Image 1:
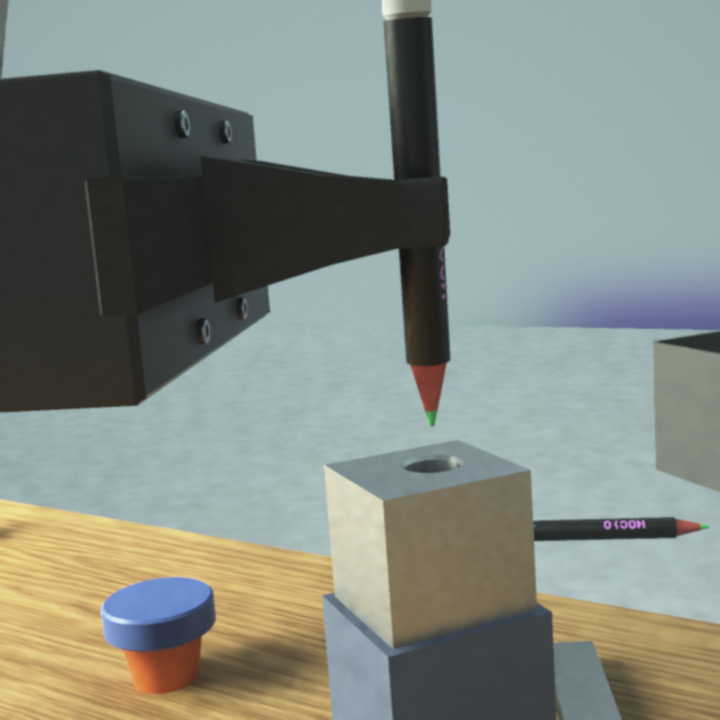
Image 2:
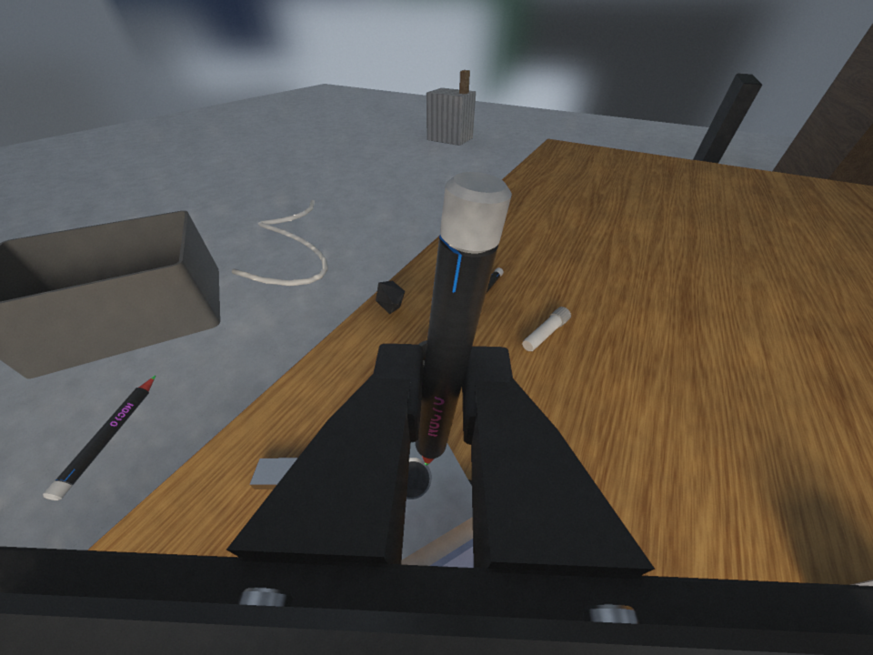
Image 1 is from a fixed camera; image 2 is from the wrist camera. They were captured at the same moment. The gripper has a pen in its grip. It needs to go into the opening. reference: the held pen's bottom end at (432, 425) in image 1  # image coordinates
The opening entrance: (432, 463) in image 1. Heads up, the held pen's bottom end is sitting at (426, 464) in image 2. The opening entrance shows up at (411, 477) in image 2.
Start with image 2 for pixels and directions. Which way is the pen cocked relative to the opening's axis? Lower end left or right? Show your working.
Lower end at (426, 464)
50 mm back along its center line: (444, 367)
If it were straight, that would be at (423, 367)
The difference has a component of 21.5 px right
At about 4.51 px/mm, that's 21.5 / 4.51 = 4.8 mm
Its tail end leans asin(4.8 / 50) = 6° that way, so its lower end points left
=> Left
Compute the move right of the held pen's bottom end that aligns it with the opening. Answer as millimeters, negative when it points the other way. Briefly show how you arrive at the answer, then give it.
Lower end at (426, 464), opening at (411, 477)
Gap along the axis ≈ 9.8 mm
Pushed straight in, it lands at (427, 476)
Its miss has a component of 15.7 px right
Scale that way ≈ 2.91 px/mm
Offset = 15.7 / 2.91 = 5.4 mm
=> -5.4
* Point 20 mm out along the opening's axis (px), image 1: (426, 373)
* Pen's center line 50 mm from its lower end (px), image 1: (417, 187)
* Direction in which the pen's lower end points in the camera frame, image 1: [0.08, 0.96, 0.27]
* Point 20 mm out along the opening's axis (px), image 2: (408, 451)
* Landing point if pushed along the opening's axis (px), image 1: (435, 470)
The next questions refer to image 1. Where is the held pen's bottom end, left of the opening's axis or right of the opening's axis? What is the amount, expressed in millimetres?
Right, 0.5 mm
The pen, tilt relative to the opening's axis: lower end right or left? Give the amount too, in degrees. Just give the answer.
0 degrees
